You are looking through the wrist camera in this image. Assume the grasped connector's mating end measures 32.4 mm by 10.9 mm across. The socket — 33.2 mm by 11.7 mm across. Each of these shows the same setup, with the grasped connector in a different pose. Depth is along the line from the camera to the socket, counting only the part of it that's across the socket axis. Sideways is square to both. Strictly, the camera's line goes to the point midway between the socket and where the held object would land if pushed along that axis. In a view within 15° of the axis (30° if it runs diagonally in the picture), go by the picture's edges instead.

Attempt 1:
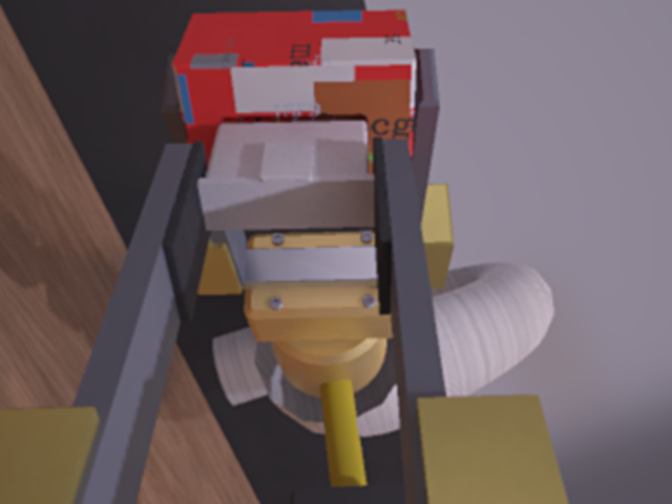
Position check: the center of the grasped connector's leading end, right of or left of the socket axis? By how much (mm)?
0 mm
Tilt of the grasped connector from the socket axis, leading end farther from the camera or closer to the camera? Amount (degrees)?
0°

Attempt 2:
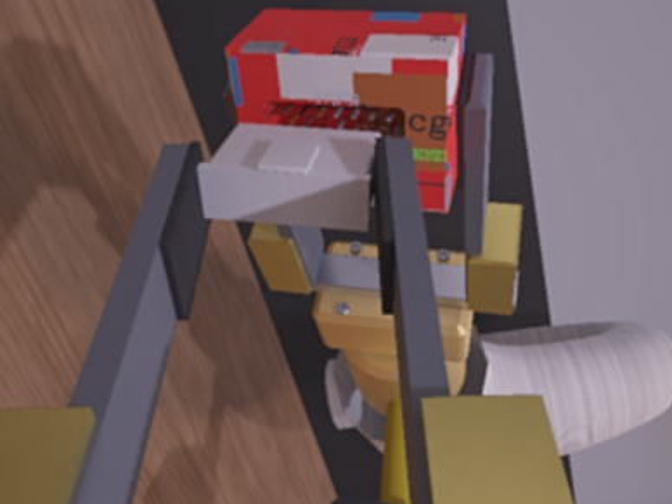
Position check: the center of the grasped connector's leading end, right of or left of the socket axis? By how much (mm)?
left, 3 mm
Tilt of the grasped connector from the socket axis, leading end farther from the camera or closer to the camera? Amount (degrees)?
farther, 5°

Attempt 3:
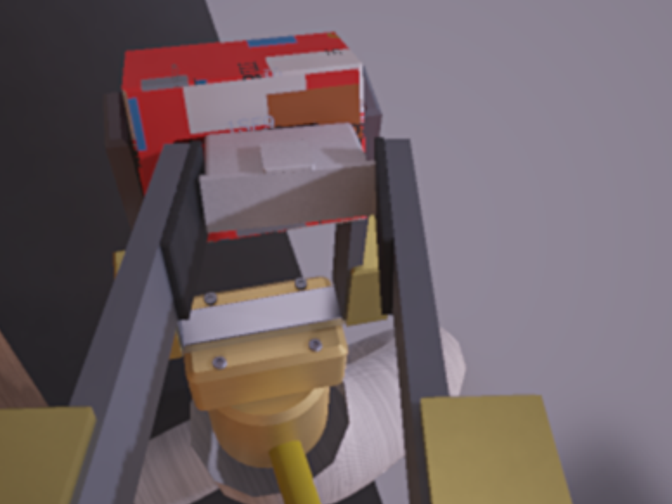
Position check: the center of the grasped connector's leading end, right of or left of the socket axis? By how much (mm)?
right, 7 mm
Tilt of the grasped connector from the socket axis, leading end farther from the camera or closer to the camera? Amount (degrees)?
farther, 1°

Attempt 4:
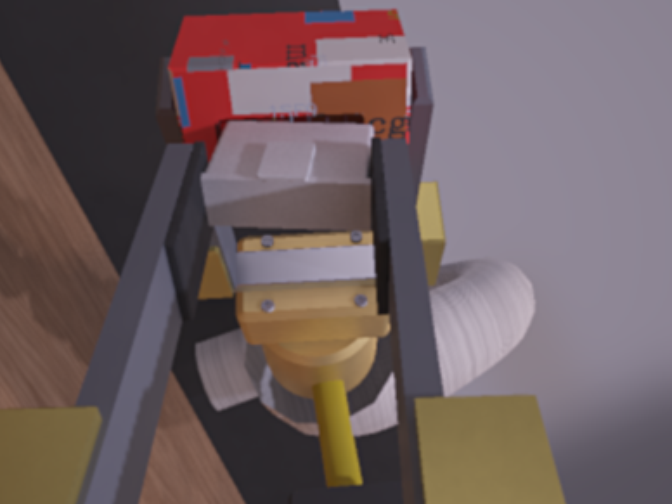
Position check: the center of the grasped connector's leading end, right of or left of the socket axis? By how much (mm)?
right, 2 mm

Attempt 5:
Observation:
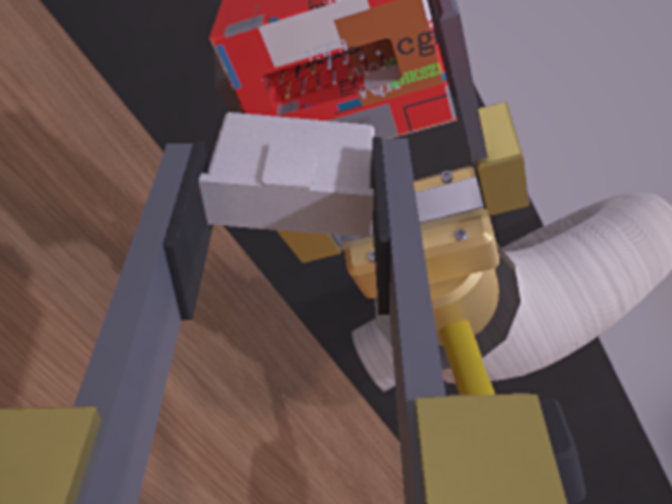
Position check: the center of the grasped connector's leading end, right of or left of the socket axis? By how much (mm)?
left, 7 mm
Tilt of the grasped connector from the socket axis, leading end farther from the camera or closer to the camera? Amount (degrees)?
closer, 6°

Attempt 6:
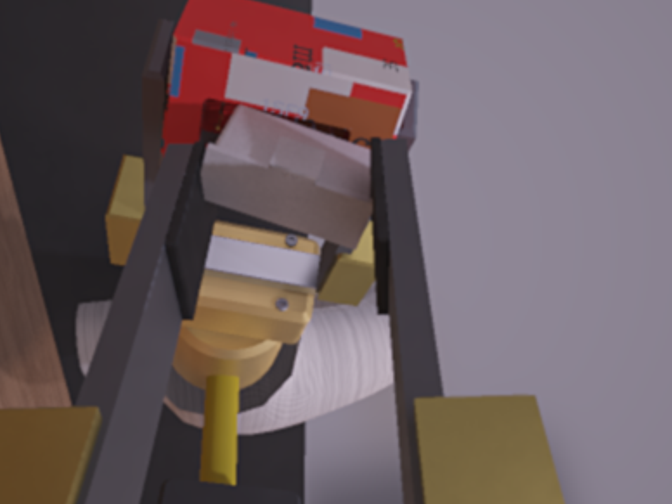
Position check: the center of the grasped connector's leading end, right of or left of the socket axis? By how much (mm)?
right, 6 mm
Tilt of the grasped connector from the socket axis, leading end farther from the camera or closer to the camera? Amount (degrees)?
farther, 5°
